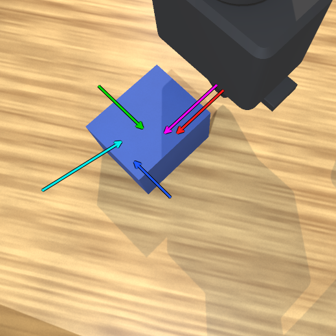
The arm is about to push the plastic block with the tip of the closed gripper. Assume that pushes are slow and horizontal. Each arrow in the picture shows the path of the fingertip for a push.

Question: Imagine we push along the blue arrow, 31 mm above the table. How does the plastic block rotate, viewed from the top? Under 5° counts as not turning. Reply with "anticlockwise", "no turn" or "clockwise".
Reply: clockwise
